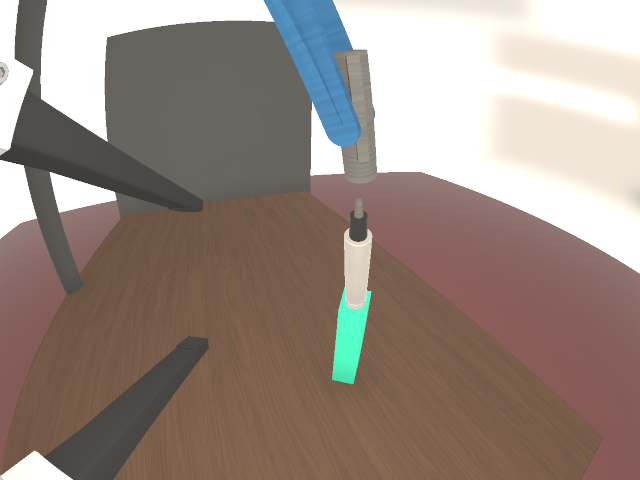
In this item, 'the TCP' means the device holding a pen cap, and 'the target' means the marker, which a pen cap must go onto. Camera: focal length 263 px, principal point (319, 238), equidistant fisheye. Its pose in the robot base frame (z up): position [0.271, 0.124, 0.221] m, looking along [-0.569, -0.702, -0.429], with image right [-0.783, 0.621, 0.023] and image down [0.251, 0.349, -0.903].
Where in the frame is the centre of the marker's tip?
(359, 200)
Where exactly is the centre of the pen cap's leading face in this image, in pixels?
(360, 175)
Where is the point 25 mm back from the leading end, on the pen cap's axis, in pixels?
(355, 121)
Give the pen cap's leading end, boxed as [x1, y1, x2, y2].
[344, 167, 377, 184]
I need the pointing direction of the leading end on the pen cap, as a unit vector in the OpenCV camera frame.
[0.16, 0.72, 0.68]
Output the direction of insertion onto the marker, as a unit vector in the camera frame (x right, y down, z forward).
[0.08, 0.69, 0.72]
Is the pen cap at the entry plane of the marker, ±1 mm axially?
no
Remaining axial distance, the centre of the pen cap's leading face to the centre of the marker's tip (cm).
1.50 cm
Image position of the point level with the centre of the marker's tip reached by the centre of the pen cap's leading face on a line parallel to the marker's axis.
(360, 201)
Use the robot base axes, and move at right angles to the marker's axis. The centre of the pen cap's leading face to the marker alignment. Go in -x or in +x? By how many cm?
-x, 0.03 cm
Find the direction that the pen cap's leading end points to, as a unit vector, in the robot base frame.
[-0.33, -0.13, -0.94]
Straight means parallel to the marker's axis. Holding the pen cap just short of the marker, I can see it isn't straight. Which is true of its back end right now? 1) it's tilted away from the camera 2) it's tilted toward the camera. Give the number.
1
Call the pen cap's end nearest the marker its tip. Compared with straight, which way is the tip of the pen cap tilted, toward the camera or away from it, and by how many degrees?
Toward the camera, 3°
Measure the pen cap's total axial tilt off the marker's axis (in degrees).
5°
